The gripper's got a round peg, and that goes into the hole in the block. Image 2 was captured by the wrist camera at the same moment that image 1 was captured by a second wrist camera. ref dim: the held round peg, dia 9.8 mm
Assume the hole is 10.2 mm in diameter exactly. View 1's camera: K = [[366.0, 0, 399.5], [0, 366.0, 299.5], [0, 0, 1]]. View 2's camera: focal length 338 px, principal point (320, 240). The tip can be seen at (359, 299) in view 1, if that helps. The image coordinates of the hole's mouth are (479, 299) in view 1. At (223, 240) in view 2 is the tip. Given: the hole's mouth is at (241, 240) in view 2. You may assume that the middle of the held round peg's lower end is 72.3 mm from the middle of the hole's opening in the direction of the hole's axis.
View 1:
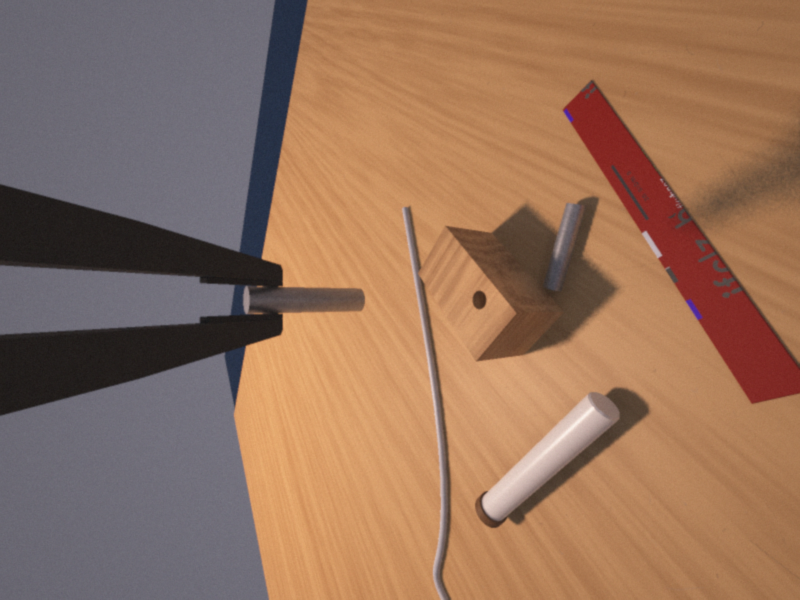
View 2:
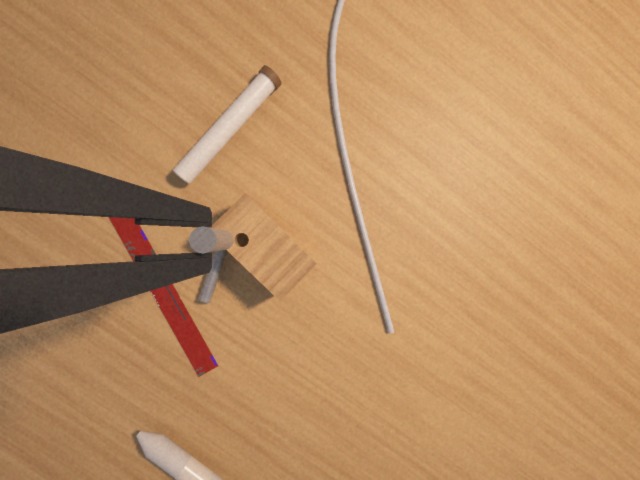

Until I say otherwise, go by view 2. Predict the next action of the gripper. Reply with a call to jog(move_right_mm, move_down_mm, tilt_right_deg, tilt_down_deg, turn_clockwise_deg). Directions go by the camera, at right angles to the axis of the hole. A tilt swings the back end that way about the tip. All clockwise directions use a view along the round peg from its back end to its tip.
jog(0.1, 0.0, 0, 0, 0)
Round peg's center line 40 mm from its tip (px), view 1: (261, 300)
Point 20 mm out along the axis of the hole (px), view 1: (451, 299)
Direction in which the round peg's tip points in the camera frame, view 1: [0.83, 0.00, 0.56]
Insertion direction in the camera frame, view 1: [0.82, 0.00, 0.57]
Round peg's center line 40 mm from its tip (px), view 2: (205, 239)
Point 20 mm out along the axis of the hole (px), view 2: (237, 240)
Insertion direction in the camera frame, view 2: [-0.11, 0.00, 0.99]
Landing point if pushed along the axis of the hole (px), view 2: (241, 240)
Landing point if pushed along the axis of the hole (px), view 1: (479, 299)
